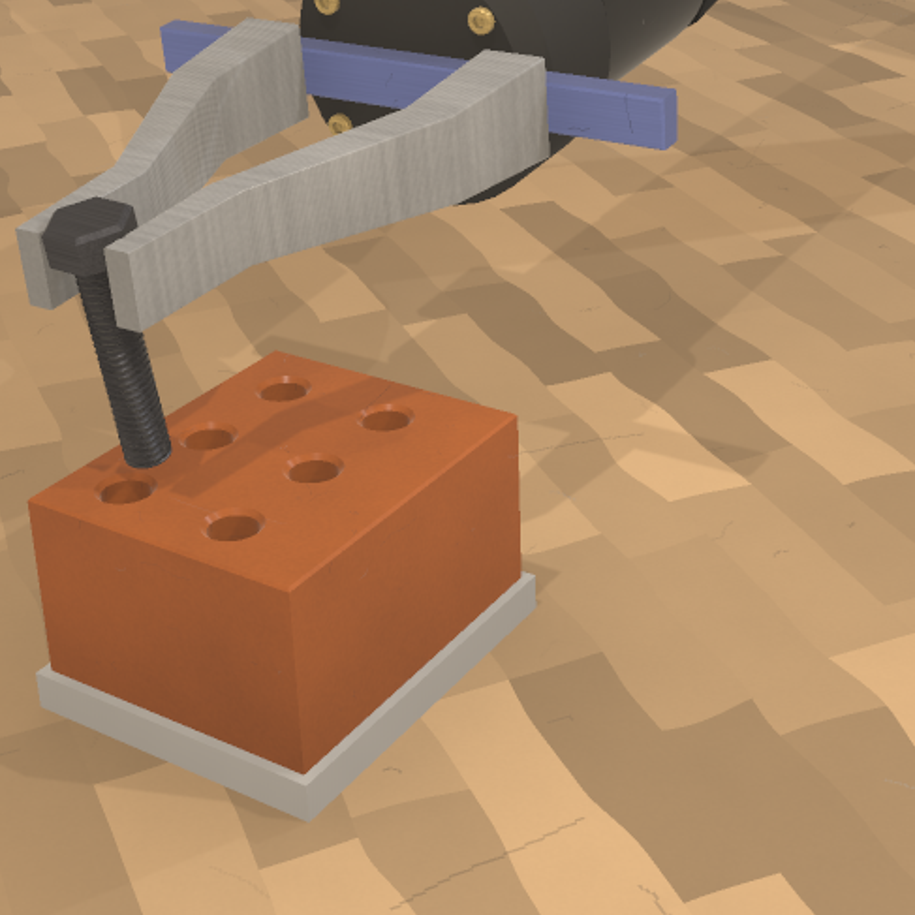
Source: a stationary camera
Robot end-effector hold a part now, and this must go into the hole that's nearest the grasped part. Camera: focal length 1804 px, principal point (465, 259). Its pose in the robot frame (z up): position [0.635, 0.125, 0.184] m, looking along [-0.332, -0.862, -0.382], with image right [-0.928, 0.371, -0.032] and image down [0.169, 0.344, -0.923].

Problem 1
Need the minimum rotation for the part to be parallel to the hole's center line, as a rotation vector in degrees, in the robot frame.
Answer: [6, -8, 0]
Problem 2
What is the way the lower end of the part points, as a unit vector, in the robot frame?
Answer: [-0.14, -0.10, -0.99]
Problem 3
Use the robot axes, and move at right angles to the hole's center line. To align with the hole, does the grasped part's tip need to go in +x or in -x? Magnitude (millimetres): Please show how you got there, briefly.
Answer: Move right ≈ -4.3 mm, along [-0.99, 0.16, 0.00]
Move away from the camera ≈ -1.0 mm, along [-0.16, -0.99, 0.00]
x: -4.3 × -0.99 + -1.0 × -0.16 = 4.4 mm
Answer: 4.4 mm +x
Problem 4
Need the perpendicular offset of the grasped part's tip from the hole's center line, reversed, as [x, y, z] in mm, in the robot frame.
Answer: [4.4, 0.3, 0.0]
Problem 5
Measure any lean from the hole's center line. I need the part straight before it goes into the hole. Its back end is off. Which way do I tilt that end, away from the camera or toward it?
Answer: Away from the camera.
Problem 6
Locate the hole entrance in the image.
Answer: (125, 488)
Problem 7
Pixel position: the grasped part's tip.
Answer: (148, 455)
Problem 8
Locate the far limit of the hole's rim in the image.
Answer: (124, 475)
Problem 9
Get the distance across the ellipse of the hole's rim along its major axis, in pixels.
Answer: 53
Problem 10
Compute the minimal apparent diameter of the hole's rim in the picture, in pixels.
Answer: 25
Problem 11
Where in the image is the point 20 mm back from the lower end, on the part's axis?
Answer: (122, 352)
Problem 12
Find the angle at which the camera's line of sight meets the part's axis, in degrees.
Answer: 56
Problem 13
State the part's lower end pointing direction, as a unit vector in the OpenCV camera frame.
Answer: [0.12, 0.85, 0.51]
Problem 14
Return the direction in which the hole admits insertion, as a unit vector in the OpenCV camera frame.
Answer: [0.03, 0.92, 0.38]
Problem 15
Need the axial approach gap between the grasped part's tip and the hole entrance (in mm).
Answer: 4.9
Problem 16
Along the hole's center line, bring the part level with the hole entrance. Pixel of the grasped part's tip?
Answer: (151, 481)
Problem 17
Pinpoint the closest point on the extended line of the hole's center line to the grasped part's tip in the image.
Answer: (122, 461)
